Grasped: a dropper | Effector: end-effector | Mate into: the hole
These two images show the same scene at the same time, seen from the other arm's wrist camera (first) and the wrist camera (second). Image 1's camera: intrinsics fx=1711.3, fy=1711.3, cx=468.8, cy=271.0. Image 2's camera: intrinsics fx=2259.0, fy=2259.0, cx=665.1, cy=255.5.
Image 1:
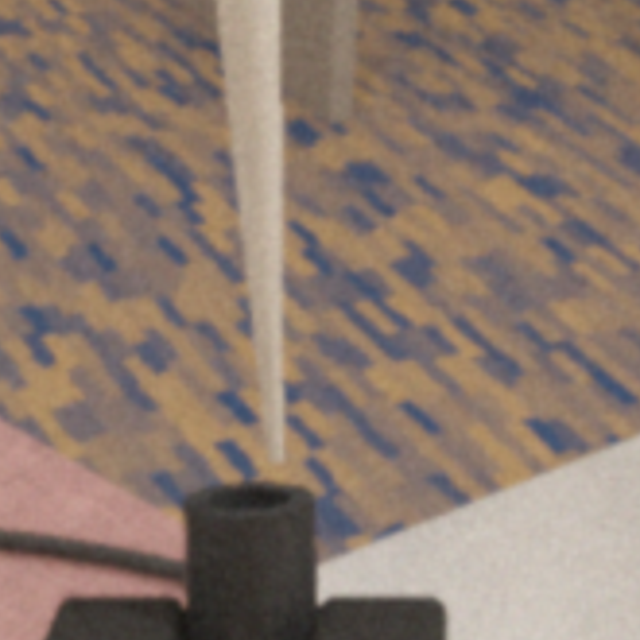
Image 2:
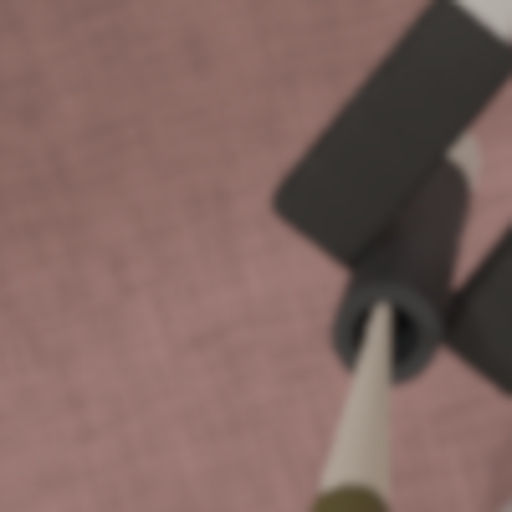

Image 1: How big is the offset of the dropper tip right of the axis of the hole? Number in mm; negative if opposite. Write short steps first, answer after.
Tip at (275, 460), hole at (250, 498)
Gap along the axis ≈ 4.2 mm
Pushed straight in, it lands at (276, 510)
Its miss has a component of 26.0 px right
Scale that way ≈ 12.14 px/mm
Offset = 26.0 / 12.14 = 2.1 mm
Answer: 2.1
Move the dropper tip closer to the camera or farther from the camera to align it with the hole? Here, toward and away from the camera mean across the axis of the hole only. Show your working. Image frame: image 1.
Image 1: tip at (275, 460), hole at (250, 498)
Image 2: tip at (383, 309), hole at (385, 335)
Let g be the gap along the axis, d the offset away from image 1's camera, and s the offset to the right in image 1
s ≈ 2.1 mm
In image 1 it looks 3.0 mm out along the axis: 0.96 g + 0.27 d = 3.0
In image 2 it looks -2.5 mm out along the axis: 0.37 g + 0.89 d - 0.27 s = -2.5
Solving: g = 4.2 mm, d = -3.9 mm
Answer: Farther
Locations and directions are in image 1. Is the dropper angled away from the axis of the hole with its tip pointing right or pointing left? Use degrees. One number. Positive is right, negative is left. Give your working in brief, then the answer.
Tip at (275, 460)
30 mm back along its center line: (253, 92)
If it were straight, that would be at (269, 91)
The difference has a component of 16.0 px left
At about 12.76 px/mm, that's 16.0 / 12.76 = 1.3 mm
Its tail end leans asin(1.3 / 30) = 2° that way, so its tip points right
Answer: 2
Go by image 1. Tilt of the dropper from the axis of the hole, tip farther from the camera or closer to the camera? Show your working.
If it were straight, the dropper would be seen about 76° from end-on
It's seen about 74° from end-on
Its tail end leans 76 - 74 = 2° closer to the camera, so its tip points farther from the camera
Answer: Farther
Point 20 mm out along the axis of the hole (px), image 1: (245, 262)
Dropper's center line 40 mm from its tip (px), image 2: (357, 477)
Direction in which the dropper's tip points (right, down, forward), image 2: [-0.06, -0.32, 0.94]
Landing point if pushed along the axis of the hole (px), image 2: (387, 294)
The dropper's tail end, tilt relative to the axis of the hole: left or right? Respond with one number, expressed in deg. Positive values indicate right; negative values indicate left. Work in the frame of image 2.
3
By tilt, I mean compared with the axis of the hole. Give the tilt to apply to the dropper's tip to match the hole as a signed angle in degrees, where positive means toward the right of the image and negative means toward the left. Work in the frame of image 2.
+3°
